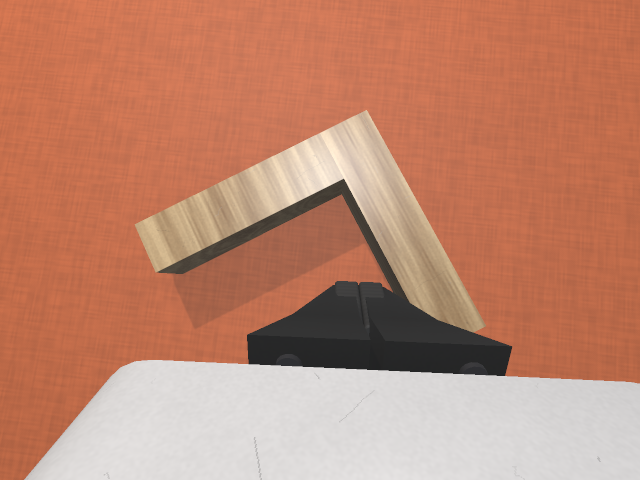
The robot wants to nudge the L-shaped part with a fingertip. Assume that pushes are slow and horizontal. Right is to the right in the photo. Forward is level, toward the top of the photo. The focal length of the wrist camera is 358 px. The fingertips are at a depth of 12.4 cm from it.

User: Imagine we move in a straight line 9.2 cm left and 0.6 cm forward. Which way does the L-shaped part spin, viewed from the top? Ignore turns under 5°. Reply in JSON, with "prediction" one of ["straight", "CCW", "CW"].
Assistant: {"prediction": "straight"}
